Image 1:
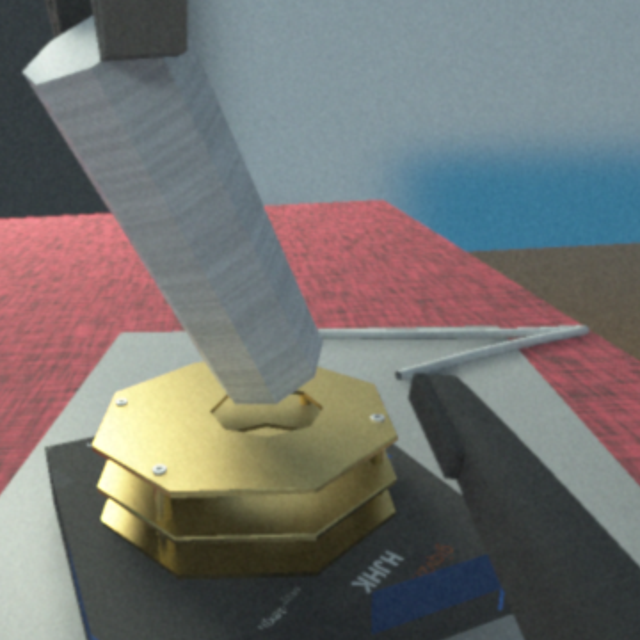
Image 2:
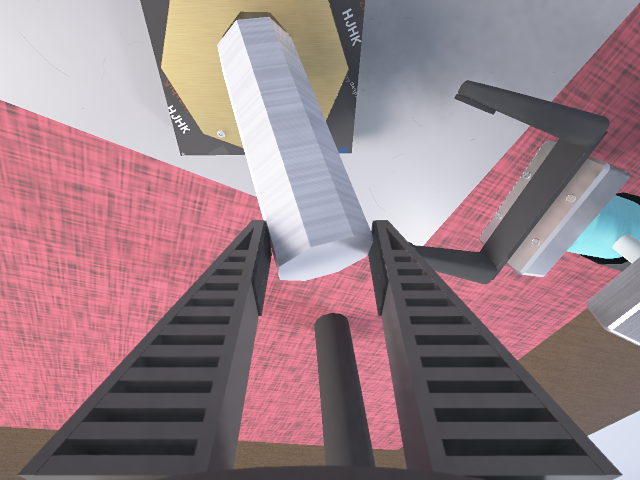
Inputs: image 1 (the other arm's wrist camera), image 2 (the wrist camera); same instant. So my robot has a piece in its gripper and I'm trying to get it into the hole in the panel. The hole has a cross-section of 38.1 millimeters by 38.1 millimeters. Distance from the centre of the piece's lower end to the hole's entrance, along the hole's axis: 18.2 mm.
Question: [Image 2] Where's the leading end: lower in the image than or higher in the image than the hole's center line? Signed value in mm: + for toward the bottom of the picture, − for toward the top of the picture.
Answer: -1.6
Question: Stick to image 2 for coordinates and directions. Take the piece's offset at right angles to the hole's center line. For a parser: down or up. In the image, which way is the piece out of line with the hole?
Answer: up
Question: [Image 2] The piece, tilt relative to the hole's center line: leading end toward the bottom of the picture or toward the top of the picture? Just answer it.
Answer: Up
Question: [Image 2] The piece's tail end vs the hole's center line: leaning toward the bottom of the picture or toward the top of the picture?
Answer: Down
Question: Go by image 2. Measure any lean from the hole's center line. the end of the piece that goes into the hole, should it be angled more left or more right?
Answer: right
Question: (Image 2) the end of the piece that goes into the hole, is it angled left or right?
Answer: left
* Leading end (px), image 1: (268, 361)
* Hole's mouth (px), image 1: (266, 409)
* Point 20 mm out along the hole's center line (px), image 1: (264, 357)
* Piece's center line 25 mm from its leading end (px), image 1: (242, 312)
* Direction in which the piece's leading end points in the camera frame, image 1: [0.38, 0.67, 0.64]
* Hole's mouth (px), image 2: (258, 52)
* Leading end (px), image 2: (256, 55)
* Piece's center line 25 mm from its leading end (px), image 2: (267, 88)
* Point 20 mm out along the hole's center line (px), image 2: (256, 59)
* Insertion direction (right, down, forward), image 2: [-0.09, -0.62, 0.78]
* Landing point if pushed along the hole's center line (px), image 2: (258, 49)
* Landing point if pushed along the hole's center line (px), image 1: (270, 408)
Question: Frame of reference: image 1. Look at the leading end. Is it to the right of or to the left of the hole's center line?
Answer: Right
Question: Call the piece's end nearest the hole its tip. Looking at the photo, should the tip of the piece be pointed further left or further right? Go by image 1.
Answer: It should be pointed further left.
